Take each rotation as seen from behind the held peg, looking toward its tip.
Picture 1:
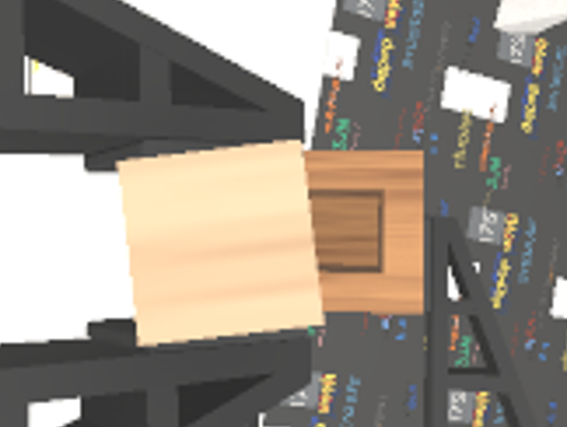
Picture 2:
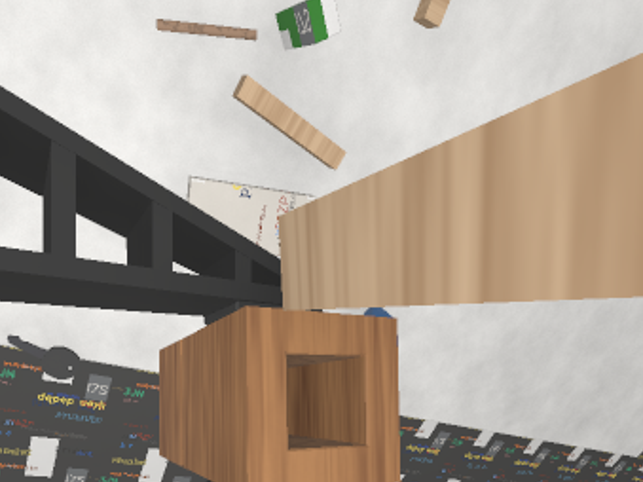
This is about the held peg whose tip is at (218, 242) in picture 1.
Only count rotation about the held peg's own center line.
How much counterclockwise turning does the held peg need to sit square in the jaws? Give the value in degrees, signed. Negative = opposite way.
-5
